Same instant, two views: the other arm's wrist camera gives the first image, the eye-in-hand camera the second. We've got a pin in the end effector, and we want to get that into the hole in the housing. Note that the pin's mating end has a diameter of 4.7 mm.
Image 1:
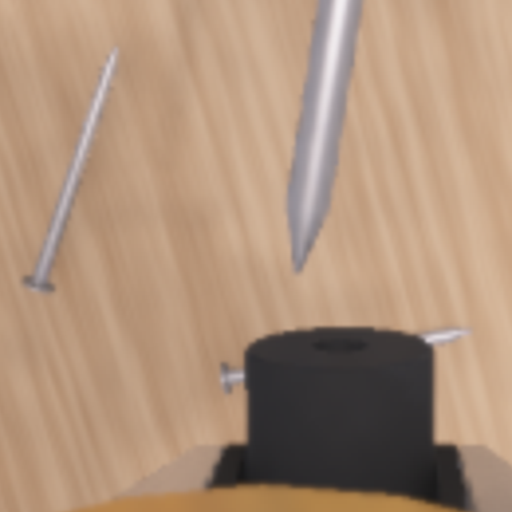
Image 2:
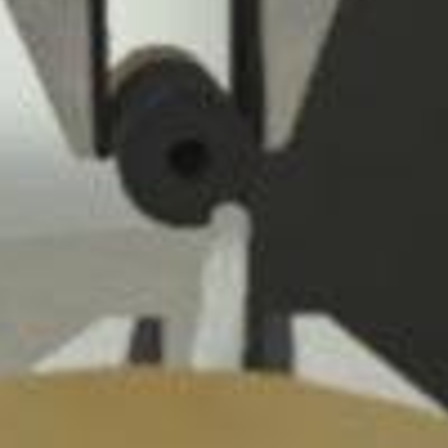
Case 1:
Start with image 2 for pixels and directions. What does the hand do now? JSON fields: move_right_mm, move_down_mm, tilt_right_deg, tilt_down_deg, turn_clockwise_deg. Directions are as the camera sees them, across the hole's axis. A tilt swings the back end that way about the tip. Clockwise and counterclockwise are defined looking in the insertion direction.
{"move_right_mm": -4.7, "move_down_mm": -4.8, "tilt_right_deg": 9, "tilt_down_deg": -2, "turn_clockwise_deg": 0}
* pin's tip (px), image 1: (297, 273)
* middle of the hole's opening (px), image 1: (340, 345)
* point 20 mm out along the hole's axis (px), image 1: (339, 146)
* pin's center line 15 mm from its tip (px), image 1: (319, 131)
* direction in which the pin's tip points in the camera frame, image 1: [-0.16, 0.98, 0.08]
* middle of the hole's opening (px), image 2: (188, 160)
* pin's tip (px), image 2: (230, 206)
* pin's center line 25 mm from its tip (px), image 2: (225, 268)
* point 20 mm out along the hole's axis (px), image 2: (207, 196)
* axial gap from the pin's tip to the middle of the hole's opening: 6.5 mm
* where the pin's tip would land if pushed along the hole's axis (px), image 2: (224, 194)
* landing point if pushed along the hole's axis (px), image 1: (297, 335)
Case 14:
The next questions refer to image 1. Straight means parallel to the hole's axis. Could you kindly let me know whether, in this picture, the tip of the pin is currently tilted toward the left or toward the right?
The tip is tilted toward the left.
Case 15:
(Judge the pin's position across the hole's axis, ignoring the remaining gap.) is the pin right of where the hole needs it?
no
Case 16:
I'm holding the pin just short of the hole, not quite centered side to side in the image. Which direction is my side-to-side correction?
Rightward.
